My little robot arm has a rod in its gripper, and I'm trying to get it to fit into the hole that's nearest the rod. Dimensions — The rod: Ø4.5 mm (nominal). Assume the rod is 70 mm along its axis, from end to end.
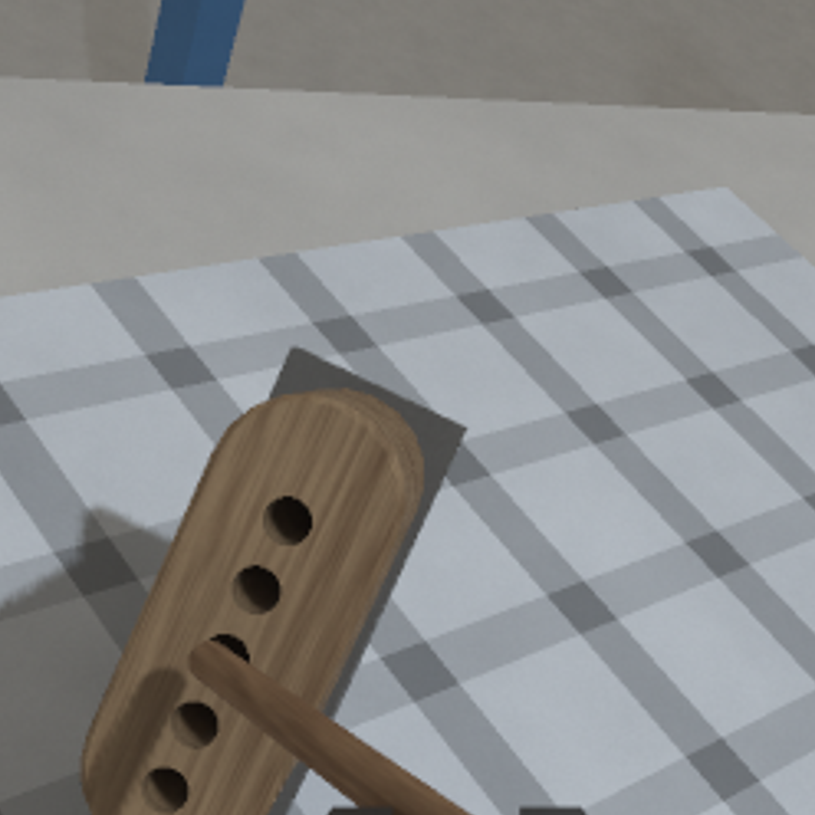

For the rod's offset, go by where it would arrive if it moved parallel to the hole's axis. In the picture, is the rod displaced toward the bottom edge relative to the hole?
No
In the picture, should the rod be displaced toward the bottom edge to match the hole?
Yes
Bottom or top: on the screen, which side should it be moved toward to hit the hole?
bottom
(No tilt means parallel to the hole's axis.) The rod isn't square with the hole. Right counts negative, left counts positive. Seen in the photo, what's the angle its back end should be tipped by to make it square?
28°
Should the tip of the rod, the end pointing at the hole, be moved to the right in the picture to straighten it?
Yes
